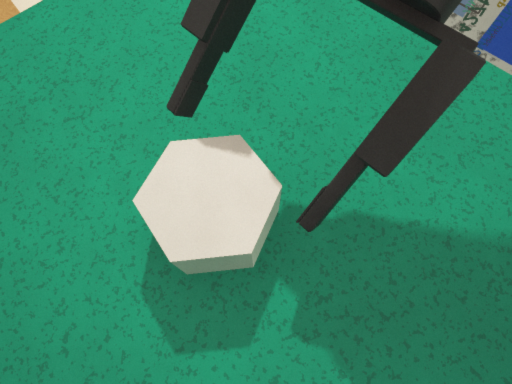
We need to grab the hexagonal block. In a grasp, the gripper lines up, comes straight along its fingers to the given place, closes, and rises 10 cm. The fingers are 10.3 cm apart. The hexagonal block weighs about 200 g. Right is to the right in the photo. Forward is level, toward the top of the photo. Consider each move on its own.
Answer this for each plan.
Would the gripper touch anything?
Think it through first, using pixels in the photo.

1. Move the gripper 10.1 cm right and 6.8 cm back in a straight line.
Path of the gripper's tip: [237, 164] to [424, 275]
Height above the table: 4.3 cm to 4.3 cm
After 3.0 cm, a finger hits the hexagonal block at [218, 137].
Answer: Yes.

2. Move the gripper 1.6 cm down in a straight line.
Path of the gripper's tip: [237, 164] to [239, 175]
Height above the table: 4.3 cm to 2.7 cm
Nothing is in the way.
Answer: No.
